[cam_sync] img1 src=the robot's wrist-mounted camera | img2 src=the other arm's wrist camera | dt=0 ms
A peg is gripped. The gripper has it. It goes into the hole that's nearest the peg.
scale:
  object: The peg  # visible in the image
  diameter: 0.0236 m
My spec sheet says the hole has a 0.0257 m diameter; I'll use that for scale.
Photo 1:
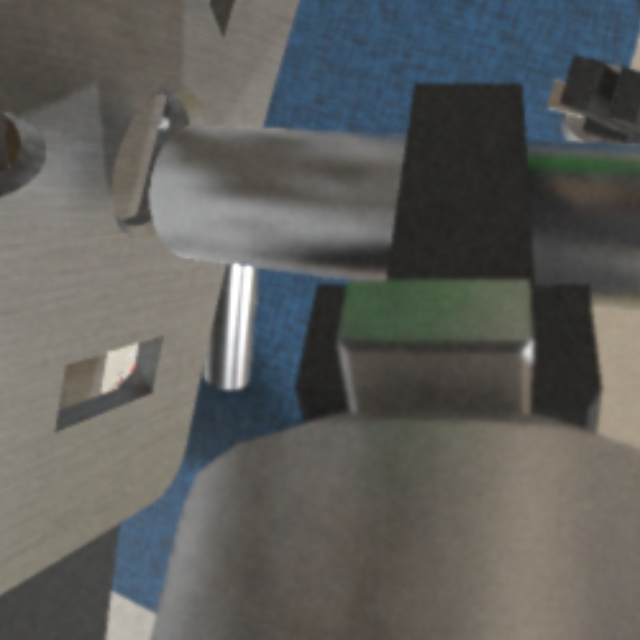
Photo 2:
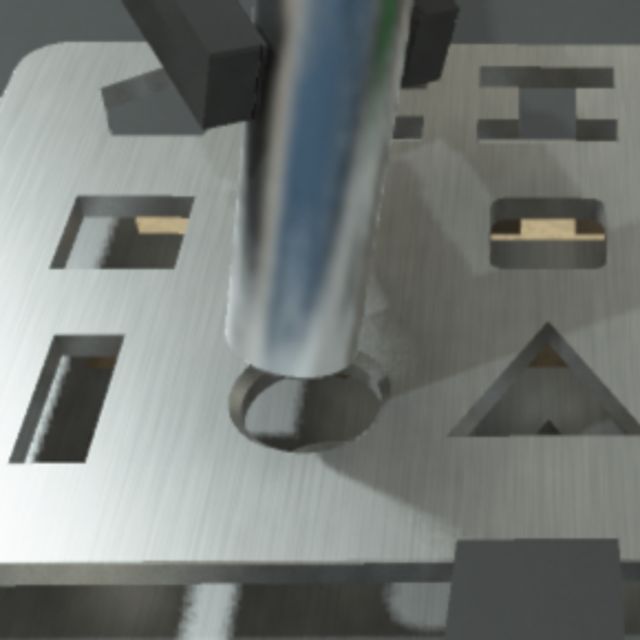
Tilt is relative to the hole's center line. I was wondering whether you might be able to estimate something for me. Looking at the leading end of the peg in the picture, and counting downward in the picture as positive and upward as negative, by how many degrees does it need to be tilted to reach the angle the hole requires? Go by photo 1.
-11°
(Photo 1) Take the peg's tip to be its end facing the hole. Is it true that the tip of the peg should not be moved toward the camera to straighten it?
No
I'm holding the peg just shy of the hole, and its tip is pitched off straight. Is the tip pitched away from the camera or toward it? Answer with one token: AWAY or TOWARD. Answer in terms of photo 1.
AWAY
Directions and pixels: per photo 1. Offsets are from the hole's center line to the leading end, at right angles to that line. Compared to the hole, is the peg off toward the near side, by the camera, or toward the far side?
Toward the near side, 3.0 mm.
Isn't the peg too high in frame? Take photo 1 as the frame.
No
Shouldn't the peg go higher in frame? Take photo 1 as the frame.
Yes
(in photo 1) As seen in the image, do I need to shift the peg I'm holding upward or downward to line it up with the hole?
upward
